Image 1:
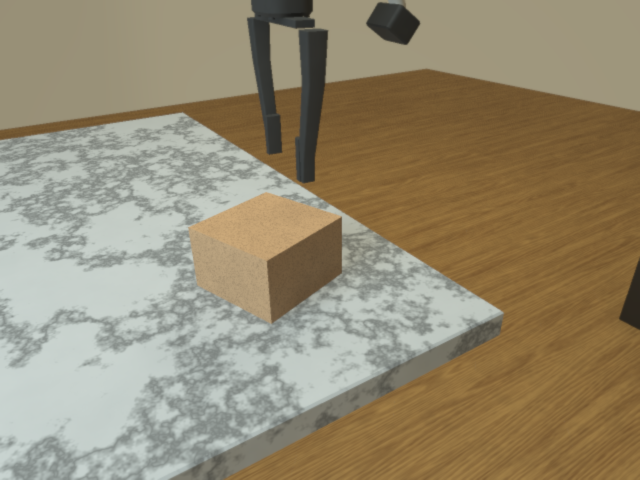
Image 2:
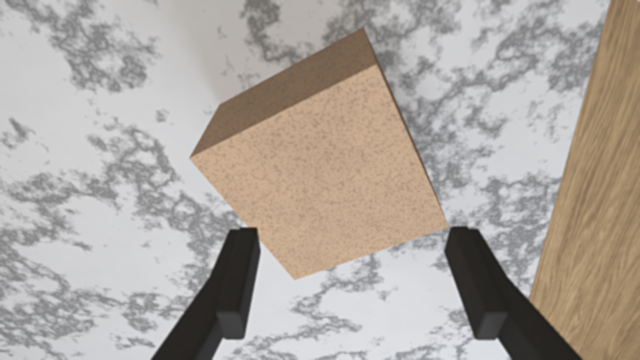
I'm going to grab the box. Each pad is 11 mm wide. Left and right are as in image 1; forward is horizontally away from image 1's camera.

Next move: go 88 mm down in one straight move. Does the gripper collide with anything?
Yes.
